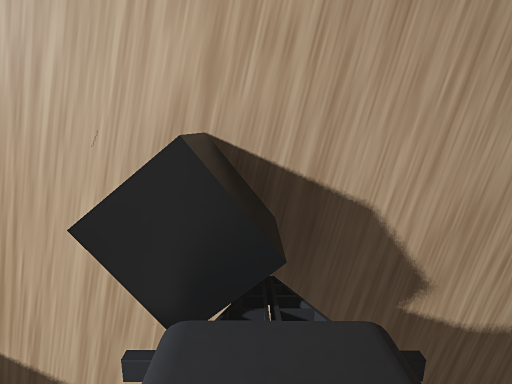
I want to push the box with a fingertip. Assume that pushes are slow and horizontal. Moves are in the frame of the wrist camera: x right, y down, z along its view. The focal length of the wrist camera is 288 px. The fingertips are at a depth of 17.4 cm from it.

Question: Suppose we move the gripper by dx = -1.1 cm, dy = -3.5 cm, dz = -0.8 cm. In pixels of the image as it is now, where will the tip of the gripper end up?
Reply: (248, 227)

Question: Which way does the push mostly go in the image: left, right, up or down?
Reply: up

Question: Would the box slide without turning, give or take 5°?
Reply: No.
